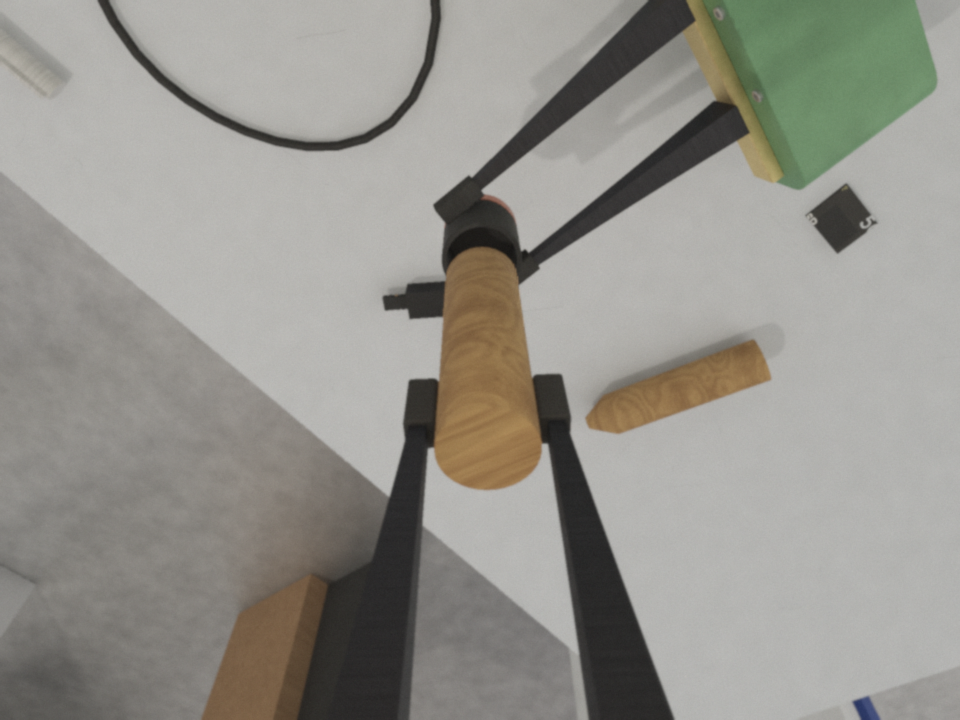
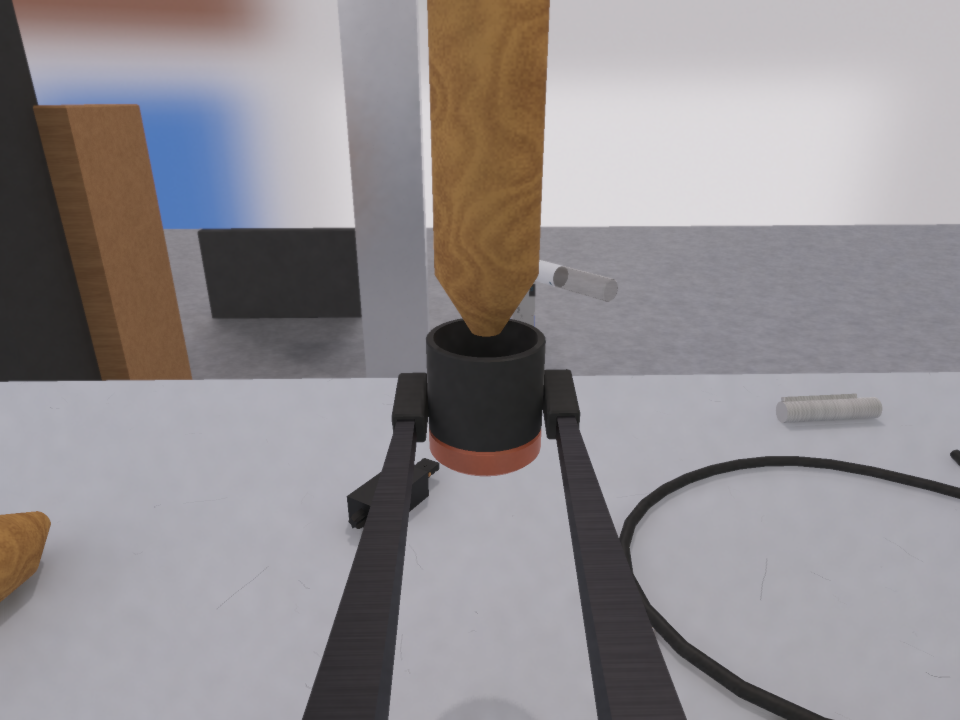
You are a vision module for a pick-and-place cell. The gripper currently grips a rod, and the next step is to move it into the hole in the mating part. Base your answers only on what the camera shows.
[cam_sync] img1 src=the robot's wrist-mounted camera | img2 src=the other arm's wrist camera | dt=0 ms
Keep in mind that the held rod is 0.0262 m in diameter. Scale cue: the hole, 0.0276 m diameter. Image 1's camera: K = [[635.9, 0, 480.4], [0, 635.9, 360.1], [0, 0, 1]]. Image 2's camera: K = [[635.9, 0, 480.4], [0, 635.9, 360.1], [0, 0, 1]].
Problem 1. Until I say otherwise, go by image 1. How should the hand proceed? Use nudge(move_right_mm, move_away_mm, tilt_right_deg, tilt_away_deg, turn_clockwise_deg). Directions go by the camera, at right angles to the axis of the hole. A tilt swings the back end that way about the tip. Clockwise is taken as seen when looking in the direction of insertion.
nudge(0.4, -0.1, 0, 0, 0)

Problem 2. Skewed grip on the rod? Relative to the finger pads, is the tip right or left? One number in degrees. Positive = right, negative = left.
0.0
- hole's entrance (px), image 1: [481, 260]
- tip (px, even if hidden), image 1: [480, 262]
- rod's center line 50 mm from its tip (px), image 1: [483, 327]
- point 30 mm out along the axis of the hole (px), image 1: [483, 296]
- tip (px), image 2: [486, 330]
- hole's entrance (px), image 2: [485, 336]
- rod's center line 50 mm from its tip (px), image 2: [487, 128]
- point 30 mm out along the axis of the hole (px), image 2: [486, 221]
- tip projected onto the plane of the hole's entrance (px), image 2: [486, 336]
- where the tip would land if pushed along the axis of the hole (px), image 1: [480, 261]
